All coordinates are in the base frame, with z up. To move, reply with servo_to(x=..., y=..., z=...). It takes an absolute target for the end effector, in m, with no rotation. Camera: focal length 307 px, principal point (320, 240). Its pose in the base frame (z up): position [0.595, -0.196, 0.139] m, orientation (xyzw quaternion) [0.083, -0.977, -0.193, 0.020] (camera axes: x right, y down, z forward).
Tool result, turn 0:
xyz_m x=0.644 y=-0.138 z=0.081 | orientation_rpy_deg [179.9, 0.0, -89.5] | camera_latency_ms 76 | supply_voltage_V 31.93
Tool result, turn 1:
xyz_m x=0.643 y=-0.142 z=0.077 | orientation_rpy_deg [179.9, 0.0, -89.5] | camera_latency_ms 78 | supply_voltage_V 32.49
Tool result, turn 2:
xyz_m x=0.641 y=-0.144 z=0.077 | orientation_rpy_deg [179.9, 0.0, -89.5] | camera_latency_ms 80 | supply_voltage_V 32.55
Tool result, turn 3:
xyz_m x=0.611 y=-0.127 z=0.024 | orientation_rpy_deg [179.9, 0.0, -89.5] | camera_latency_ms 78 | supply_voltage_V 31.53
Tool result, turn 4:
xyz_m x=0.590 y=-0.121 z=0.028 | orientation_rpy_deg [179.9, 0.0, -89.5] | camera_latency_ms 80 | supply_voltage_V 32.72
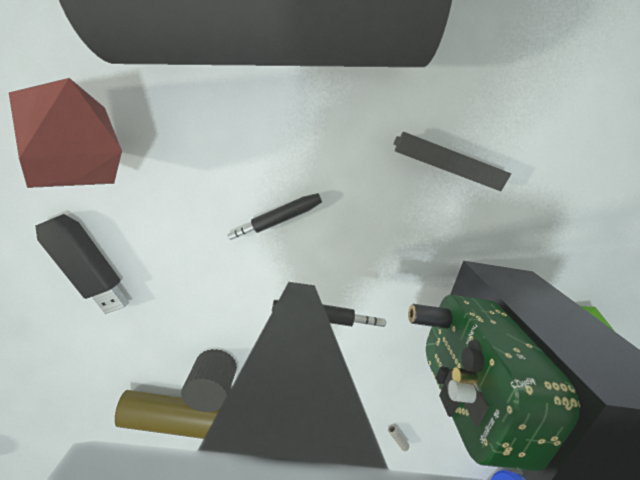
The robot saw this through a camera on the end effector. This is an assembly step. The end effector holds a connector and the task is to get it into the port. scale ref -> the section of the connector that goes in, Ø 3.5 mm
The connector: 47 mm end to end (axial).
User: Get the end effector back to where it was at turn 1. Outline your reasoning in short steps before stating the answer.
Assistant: Now at x=0.590 y=-0.121 z=0.028
Move by x=0.053 y=-0.021 z=0.049
x: 0.590 + 0.053 = 0.643
y: -0.121 - 0.021 = -0.142
z: 0.028 + 0.049 = 0.077
Answer: servo_to(x=0.643, y=-0.142, z=0.077)

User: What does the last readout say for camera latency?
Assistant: 80 ms
